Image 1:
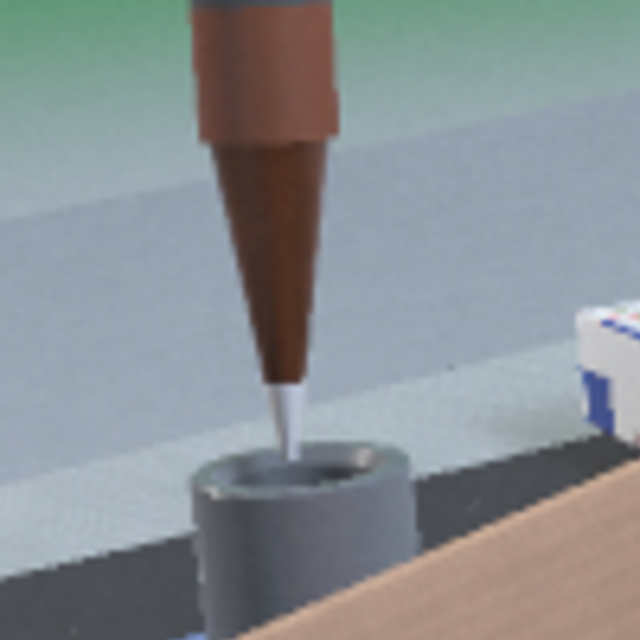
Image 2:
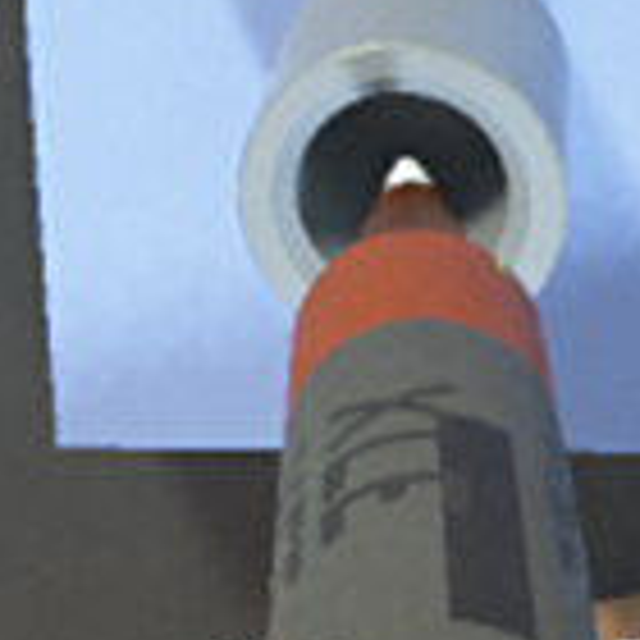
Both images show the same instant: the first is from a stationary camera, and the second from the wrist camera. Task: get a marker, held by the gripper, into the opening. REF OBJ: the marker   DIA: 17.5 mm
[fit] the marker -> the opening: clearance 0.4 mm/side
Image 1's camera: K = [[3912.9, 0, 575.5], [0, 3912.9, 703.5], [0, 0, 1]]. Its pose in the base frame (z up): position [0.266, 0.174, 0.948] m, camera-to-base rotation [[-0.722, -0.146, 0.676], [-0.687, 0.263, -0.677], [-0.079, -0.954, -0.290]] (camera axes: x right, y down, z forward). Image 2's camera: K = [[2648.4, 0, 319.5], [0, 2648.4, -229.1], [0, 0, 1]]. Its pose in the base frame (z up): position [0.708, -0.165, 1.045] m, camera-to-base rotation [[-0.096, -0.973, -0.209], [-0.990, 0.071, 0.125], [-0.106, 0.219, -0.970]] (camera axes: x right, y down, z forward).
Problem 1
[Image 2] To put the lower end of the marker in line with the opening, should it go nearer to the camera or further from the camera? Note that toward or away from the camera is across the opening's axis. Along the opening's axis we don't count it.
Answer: Further
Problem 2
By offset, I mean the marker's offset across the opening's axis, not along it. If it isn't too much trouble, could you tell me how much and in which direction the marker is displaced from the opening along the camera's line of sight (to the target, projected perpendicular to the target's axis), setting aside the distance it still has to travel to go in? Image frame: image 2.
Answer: 2.9 mm toward the camera
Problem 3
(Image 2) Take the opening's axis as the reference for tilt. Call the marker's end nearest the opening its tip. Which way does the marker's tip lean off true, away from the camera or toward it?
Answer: Away
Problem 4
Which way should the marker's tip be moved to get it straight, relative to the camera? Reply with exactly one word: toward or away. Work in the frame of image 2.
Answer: toward
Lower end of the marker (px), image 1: (289, 461)
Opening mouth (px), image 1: (299, 466)
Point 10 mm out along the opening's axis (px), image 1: (291, 388)
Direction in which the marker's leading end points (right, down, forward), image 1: [0.05, 0.98, 0.19]
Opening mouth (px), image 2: (400, 201)
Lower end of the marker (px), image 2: (407, 170)
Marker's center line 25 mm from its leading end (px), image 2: (413, 276)
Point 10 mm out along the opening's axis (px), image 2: (390, 248)
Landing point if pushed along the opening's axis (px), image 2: (408, 169)
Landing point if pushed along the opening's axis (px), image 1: (289, 462)
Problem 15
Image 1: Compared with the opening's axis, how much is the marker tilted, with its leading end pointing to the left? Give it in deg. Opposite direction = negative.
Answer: 2
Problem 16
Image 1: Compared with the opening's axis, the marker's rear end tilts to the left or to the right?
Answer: Right
